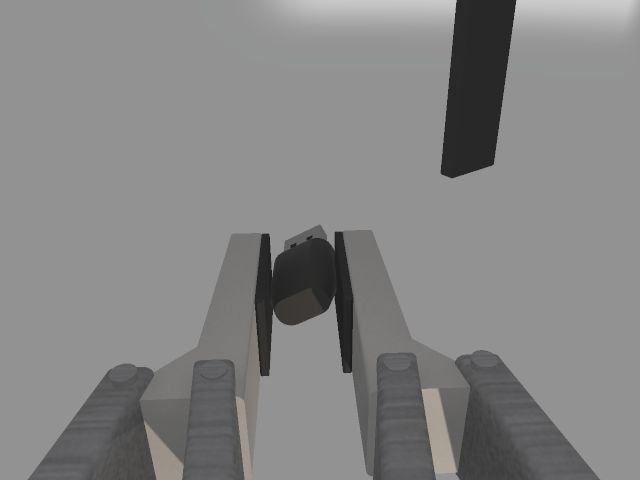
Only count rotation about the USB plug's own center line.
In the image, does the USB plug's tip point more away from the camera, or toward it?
Away
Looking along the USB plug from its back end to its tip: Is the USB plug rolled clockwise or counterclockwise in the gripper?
Counterclockwise
